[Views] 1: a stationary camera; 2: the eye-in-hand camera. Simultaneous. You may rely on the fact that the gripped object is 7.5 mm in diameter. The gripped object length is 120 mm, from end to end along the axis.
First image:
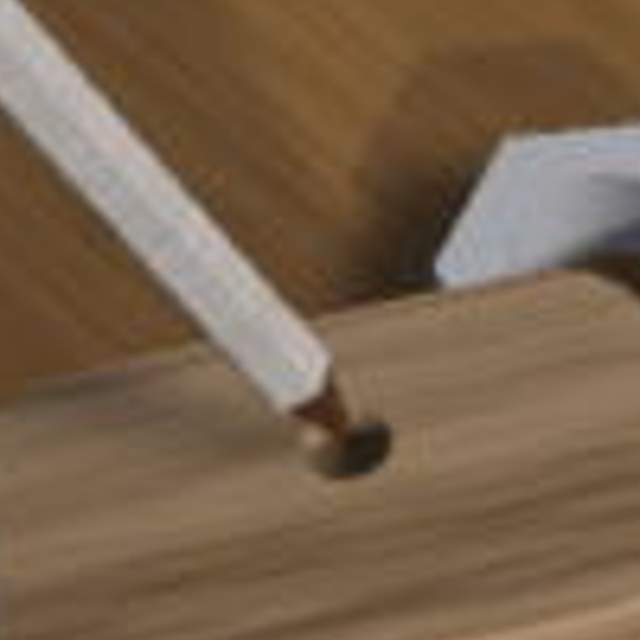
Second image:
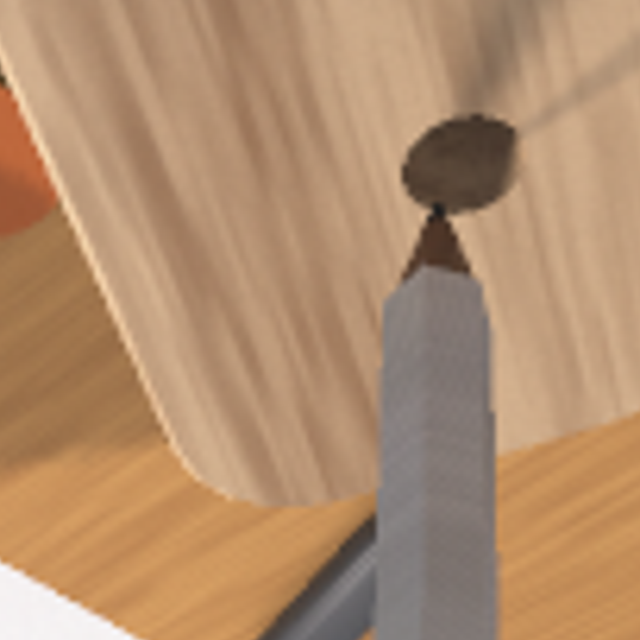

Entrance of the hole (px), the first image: (346, 444)
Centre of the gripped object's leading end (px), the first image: (359, 447)
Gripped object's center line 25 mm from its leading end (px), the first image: (242, 316)
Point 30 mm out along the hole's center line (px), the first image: (304, 224)
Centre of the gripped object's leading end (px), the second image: (438, 206)
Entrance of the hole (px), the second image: (463, 165)
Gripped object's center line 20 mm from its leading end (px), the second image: (437, 363)
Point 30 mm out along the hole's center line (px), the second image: (547, 510)
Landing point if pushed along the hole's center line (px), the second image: (433, 186)
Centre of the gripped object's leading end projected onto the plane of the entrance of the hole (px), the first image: (361, 460)
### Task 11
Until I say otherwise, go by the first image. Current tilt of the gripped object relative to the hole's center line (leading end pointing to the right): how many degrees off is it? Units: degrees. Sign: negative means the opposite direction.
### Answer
18.7
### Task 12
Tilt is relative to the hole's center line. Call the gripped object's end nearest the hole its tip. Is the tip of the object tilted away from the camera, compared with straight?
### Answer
Yes
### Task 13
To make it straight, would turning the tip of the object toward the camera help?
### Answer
Yes
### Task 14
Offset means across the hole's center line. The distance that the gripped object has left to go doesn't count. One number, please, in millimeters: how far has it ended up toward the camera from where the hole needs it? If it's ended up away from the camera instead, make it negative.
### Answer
+2 mm
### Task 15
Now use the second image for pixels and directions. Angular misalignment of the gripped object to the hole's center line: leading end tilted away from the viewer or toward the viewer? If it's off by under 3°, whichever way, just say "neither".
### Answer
Away
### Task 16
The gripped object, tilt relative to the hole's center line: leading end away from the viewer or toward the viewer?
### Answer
Away
